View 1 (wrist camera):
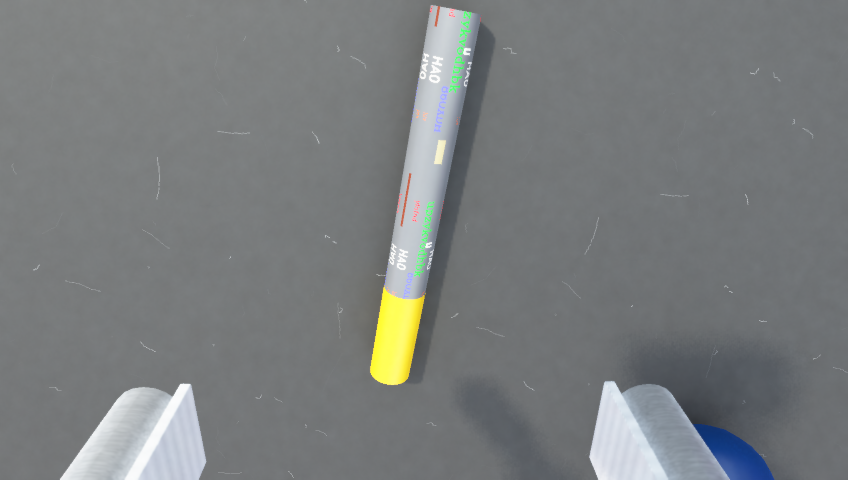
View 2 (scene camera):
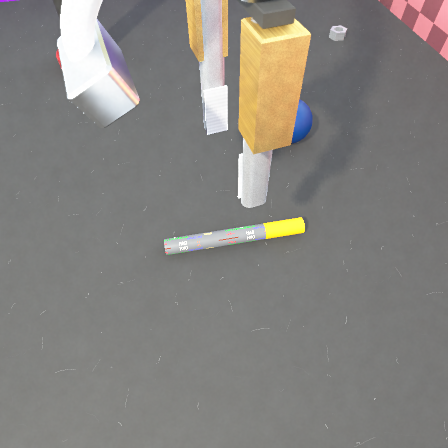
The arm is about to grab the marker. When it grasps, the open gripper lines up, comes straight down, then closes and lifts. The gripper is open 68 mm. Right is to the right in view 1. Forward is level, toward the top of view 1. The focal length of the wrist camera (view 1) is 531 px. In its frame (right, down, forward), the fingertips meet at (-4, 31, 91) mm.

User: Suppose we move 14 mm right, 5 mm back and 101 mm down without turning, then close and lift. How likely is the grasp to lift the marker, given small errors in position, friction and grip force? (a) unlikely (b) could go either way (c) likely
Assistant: a
